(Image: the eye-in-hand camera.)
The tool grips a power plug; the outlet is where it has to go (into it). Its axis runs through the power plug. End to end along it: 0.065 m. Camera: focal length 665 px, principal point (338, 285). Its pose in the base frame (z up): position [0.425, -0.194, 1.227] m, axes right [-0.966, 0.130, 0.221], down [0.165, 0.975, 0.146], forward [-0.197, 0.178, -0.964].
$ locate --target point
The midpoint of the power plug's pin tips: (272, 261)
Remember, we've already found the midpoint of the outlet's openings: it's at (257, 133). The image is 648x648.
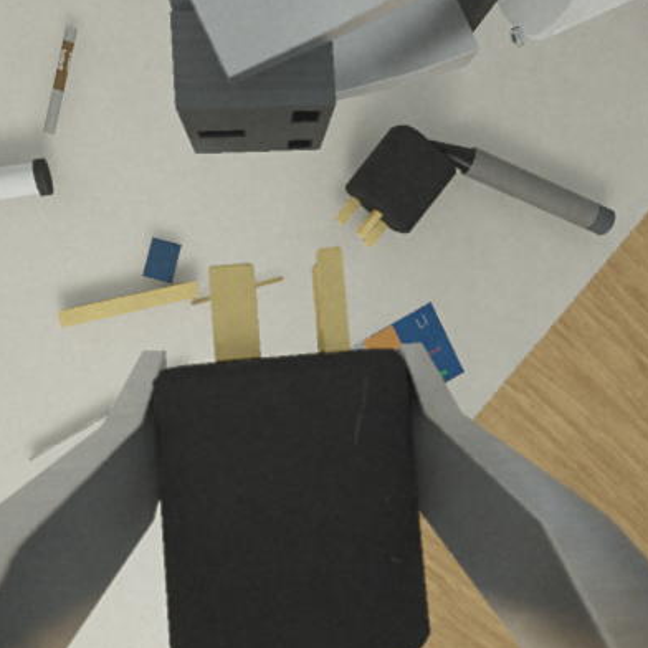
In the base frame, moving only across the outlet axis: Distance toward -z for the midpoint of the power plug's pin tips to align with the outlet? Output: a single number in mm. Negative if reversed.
19

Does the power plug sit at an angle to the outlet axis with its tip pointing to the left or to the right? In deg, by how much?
left, 1.1°

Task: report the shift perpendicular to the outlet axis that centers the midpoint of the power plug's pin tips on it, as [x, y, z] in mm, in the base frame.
[-0.3, 3.6, -18.6]

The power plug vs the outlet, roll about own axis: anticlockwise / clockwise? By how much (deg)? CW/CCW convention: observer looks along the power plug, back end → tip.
anticlockwise, 1.8°

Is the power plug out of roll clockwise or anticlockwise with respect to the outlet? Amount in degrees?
anticlockwise, 1.8°

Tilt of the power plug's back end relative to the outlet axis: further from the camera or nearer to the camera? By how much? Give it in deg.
nearer, 3.2°

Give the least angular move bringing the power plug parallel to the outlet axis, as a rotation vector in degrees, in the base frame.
[-3, 1, -1]

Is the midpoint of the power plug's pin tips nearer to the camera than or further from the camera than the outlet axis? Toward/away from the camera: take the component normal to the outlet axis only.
nearer

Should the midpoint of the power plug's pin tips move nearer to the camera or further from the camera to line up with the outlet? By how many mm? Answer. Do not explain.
further, 19 mm

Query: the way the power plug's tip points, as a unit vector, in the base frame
[-0.10, -0.97, -0.24]

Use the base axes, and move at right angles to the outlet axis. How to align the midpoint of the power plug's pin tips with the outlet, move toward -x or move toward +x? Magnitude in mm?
0 mm
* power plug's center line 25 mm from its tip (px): (283, 399)
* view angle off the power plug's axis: 82.9°
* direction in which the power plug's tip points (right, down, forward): [-0.09, -0.99, 0.08]
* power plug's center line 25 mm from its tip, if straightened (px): (280, 399)
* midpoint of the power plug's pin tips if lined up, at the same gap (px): (265, 268)
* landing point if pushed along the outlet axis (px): (263, 105)
